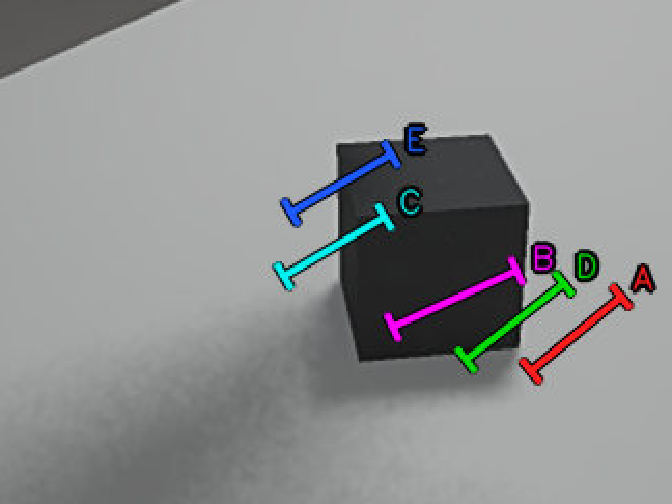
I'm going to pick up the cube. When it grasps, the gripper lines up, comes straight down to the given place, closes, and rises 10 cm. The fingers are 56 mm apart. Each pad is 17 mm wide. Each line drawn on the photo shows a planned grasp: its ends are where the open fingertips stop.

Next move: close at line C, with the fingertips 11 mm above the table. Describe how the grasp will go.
A finger catches its edge, and pushes it aside.
